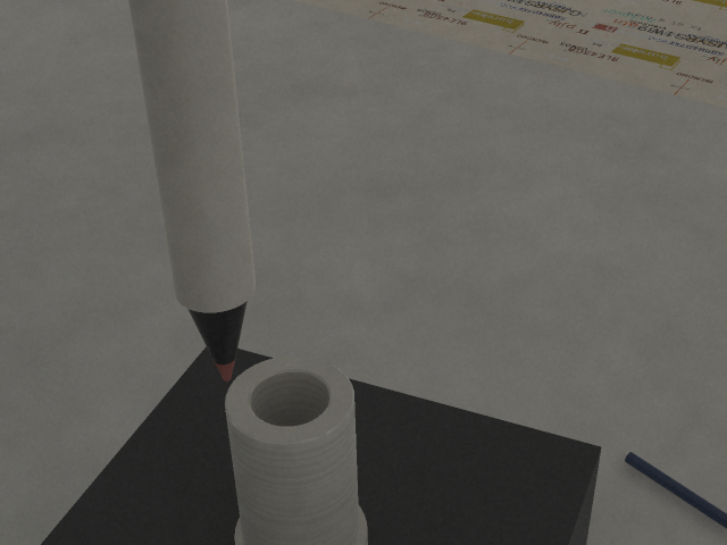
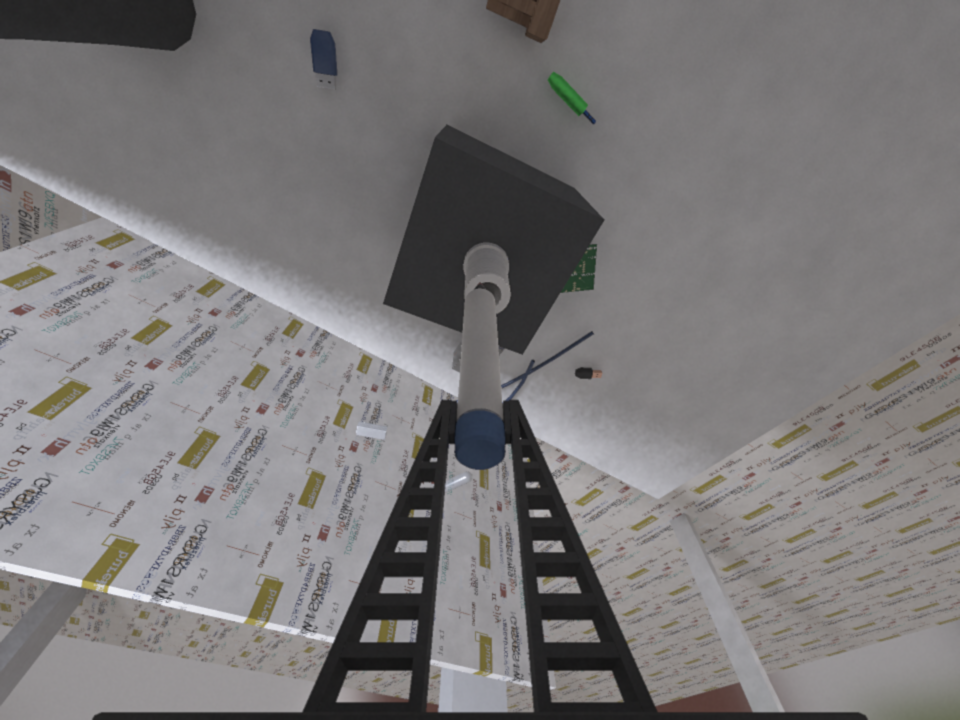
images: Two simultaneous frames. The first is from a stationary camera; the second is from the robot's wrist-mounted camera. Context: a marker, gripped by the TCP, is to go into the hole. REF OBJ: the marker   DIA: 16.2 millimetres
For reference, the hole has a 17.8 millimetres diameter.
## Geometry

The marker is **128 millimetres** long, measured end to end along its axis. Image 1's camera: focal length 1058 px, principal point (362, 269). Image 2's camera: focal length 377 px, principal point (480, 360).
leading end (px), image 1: (227, 378)
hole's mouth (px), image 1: (289, 396)
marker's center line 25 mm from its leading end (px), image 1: (215, 285)
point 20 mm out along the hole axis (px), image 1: (283, 327)
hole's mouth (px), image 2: (487, 295)
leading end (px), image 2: (479, 283)
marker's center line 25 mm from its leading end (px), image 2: (479, 303)
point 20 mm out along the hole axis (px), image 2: (487, 310)
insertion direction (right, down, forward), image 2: [0.00, -0.59, 0.81]
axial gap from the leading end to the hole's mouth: 9.8 mm
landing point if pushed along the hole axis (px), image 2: (479, 276)
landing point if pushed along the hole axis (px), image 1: (231, 412)
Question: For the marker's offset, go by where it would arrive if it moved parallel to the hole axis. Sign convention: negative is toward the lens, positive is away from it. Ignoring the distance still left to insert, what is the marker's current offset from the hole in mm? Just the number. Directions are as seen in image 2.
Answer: -12.7
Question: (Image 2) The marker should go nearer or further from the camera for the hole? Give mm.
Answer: Further, 12.7 mm.
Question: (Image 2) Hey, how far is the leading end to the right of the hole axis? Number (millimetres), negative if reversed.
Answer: -4.3
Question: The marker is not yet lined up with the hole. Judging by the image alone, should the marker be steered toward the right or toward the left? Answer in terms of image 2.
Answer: Toward the right
